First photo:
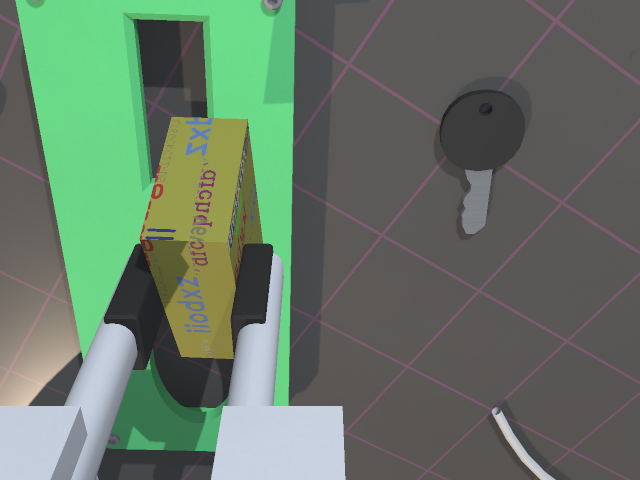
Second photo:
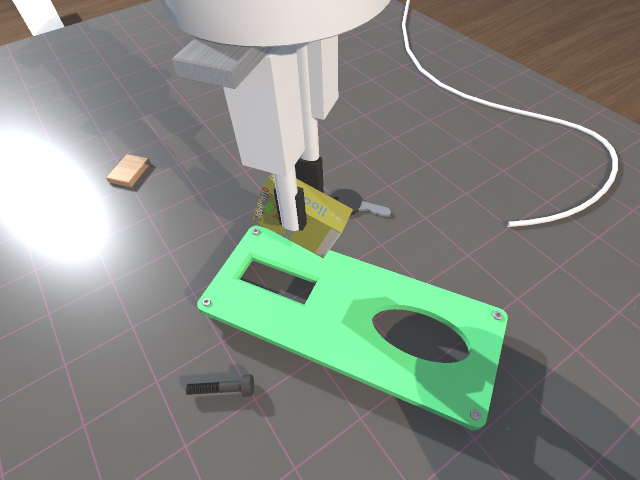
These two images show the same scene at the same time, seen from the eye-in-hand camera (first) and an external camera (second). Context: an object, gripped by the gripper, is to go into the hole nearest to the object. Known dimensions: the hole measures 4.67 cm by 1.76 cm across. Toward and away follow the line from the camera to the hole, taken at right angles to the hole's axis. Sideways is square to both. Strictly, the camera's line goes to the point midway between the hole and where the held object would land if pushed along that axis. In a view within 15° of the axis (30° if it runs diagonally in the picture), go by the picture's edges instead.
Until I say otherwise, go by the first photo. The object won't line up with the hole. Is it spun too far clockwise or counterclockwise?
It's spun 2.1° too far counterclockwise.

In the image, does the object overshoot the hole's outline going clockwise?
No.

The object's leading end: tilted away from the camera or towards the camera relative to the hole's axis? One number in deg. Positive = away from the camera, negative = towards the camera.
-20.6

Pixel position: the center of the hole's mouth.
[173, 110]

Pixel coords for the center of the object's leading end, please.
[222, 189]

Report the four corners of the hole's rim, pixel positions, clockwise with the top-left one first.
[131, 21], [201, 23], [210, 188], [148, 186]

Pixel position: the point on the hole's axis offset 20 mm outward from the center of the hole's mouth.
[158, 139]

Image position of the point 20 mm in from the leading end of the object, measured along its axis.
[210, 258]

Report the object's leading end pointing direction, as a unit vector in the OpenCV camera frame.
[0.05, -0.79, 0.61]

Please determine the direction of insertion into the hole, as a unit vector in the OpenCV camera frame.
[0.00, -0.52, 0.85]

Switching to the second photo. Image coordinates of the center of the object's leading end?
[294, 228]

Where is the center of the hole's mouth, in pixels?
[276, 278]

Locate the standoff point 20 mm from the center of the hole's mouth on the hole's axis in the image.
[272, 259]

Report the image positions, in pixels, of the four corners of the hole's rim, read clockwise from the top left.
[251, 255], [316, 279], [304, 303], [236, 276]

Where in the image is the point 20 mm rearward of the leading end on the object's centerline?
[302, 211]

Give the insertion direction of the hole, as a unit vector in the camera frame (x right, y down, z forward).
[0.04, 0.61, 0.79]

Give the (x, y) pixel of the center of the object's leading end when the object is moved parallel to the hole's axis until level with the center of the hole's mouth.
[298, 261]

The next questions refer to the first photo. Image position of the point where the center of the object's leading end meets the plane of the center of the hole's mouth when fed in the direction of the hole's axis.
[236, 135]

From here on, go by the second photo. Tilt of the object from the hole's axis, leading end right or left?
left

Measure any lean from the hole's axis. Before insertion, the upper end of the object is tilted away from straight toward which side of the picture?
Right
